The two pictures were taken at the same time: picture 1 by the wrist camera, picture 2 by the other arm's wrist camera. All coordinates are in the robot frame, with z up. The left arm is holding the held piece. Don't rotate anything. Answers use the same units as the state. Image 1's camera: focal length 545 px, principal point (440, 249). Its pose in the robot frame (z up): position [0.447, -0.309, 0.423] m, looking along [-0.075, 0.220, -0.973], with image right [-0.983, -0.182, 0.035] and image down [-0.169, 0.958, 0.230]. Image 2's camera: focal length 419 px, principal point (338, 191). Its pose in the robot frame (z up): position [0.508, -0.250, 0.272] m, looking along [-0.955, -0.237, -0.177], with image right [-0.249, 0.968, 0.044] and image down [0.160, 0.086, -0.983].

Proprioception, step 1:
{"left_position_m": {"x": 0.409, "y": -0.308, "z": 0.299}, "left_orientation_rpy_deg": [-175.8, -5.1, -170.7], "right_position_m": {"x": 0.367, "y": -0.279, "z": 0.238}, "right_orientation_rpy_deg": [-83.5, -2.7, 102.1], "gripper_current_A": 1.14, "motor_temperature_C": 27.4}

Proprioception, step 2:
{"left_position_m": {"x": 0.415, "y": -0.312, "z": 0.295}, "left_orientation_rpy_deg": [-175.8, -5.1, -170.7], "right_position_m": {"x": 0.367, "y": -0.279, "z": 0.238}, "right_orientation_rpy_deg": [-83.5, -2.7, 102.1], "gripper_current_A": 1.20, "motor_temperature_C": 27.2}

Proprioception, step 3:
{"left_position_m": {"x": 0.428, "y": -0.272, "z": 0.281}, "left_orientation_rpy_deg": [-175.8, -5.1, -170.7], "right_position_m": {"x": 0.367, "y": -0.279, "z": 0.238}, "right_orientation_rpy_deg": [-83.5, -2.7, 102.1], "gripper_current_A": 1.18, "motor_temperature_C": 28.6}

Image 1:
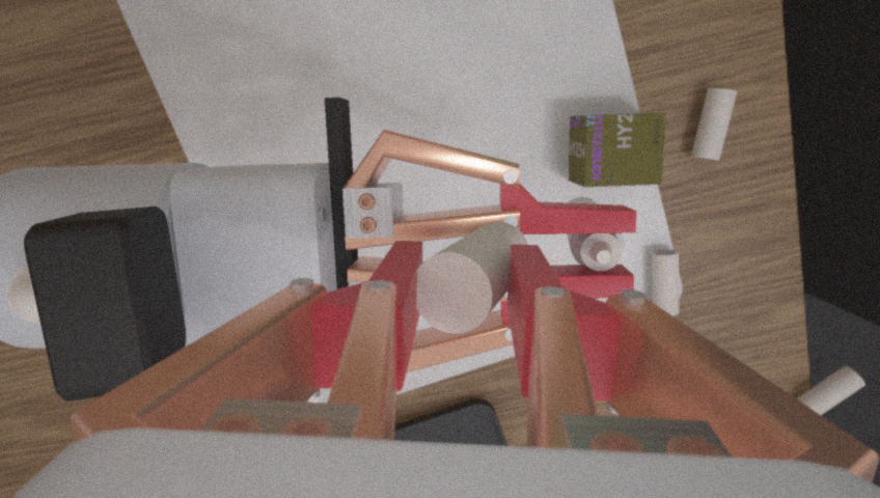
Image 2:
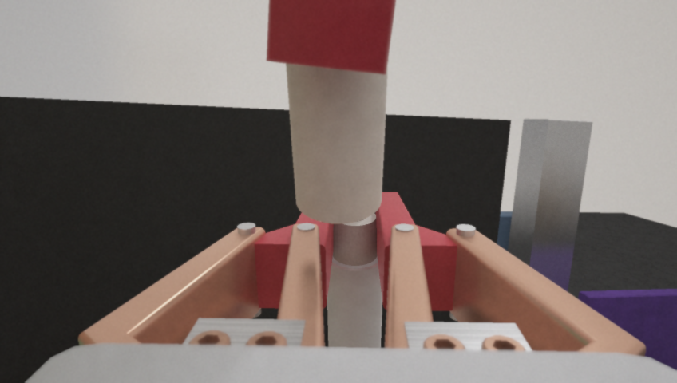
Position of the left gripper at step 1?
{"x": 0.409, "y": -0.308, "z": 0.299}
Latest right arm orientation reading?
[-83.5, -2.7, 102.1]
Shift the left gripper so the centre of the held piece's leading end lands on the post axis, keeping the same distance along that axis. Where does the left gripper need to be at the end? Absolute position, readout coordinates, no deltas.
{"x": 0.395, "y": -0.276, "z": 0.288}
